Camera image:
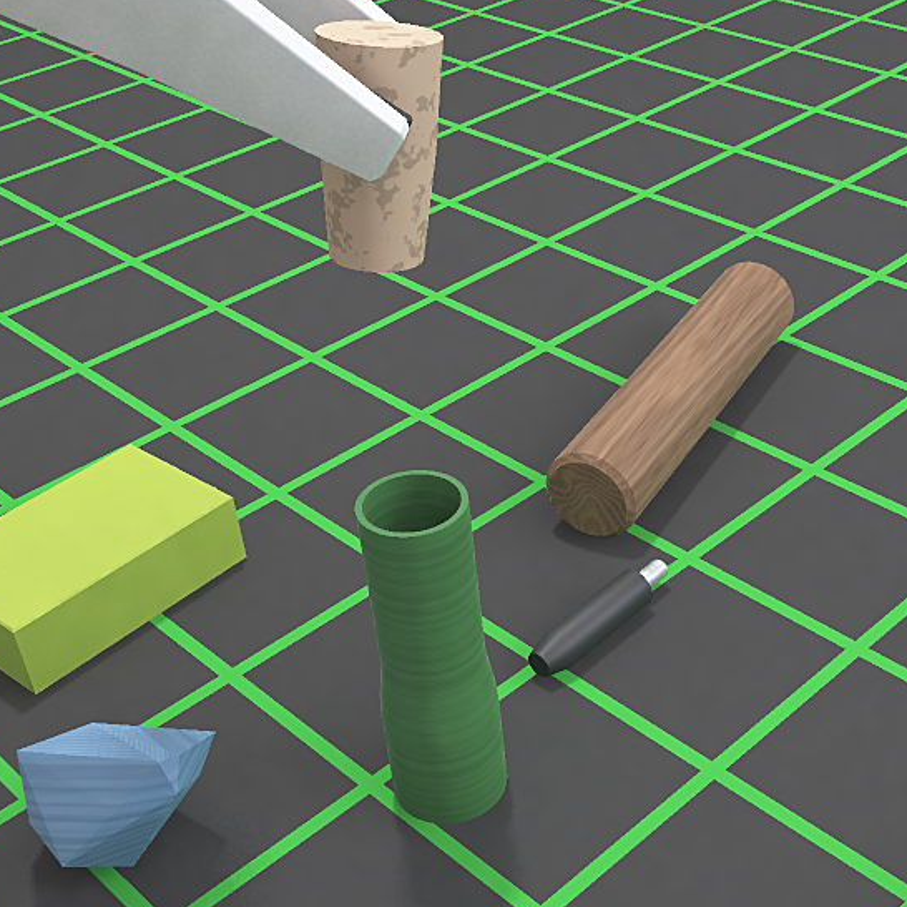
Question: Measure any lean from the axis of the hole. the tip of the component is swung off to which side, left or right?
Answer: left
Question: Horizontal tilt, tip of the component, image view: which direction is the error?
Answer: Left
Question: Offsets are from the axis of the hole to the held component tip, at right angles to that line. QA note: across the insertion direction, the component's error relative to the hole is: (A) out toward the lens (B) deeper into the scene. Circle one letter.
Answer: A
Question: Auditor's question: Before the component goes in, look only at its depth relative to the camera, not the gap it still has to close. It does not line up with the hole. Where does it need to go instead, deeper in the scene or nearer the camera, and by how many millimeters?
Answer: Deeper in the scene, 5.4 mm
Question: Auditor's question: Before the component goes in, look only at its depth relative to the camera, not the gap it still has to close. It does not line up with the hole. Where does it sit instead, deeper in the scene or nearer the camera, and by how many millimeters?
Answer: Nearer the camera, 5.4 mm
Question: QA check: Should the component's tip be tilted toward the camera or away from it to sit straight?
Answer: The tip should be tilted 7° away from the camera.
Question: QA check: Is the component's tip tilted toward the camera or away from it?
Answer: The tip is tilted 7° toward the camera.
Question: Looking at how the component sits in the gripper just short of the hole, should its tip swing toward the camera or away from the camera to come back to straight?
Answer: Its tip should swing 7° away from the camera.
